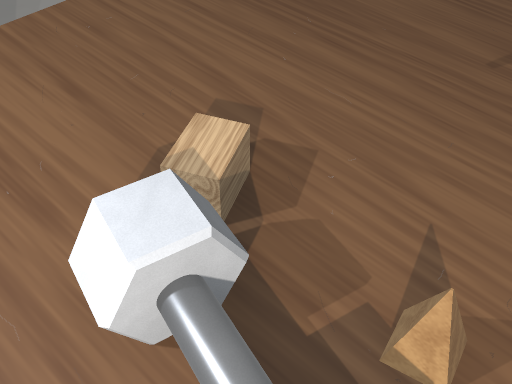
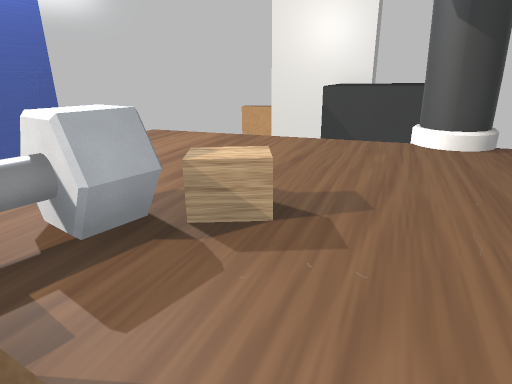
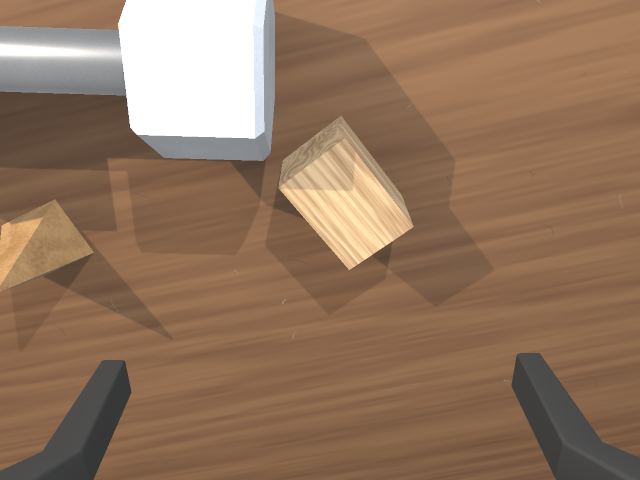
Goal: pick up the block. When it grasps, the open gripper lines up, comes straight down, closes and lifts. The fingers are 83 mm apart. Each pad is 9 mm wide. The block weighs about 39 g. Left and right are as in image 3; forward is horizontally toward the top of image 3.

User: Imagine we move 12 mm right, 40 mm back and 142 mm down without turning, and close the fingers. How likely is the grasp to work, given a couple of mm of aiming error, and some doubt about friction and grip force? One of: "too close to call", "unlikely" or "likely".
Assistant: unlikely
